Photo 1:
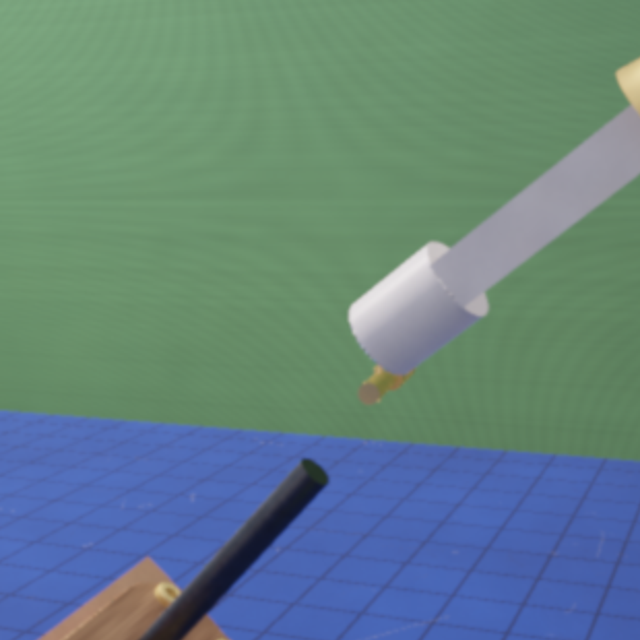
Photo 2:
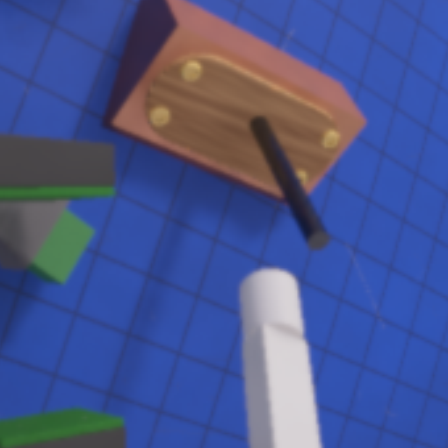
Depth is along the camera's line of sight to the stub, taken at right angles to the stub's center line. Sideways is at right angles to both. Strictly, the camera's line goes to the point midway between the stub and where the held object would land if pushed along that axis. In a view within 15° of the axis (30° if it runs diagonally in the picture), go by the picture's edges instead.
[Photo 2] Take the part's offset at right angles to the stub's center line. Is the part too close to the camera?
Yes.

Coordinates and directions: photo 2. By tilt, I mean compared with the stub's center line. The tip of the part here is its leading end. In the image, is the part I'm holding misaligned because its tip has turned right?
Yes

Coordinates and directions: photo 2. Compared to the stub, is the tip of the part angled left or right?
Right.

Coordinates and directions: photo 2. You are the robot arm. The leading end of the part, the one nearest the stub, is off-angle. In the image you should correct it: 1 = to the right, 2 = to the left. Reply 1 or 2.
2

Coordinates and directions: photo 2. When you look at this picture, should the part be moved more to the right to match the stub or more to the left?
right

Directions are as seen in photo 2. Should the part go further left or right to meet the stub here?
right

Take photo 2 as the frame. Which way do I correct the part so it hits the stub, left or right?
right
